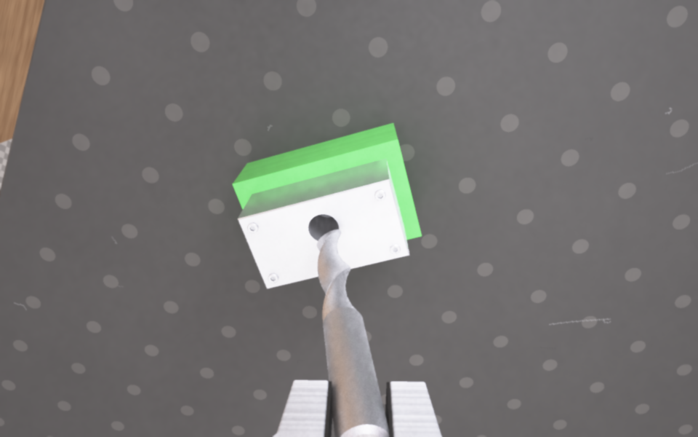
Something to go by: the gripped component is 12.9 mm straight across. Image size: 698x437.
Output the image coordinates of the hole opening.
(323, 228)

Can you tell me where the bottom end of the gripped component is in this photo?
(328, 238)

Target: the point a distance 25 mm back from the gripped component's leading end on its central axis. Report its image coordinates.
(333, 267)

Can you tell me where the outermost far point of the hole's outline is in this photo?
(321, 242)

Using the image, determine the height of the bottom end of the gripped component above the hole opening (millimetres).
5 mm

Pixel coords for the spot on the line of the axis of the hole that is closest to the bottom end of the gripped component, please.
(322, 233)

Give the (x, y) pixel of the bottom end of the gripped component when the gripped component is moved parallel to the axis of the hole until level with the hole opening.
(329, 234)

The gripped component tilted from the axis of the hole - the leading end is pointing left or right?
Left

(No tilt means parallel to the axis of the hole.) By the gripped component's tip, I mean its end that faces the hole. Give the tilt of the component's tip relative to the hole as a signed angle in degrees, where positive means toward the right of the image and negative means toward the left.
-8°

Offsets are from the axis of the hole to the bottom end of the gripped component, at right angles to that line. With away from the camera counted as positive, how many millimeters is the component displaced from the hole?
2 mm

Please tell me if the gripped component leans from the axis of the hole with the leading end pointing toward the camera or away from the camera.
Away

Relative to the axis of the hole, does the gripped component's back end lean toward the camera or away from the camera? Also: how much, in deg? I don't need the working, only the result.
Toward, 2°
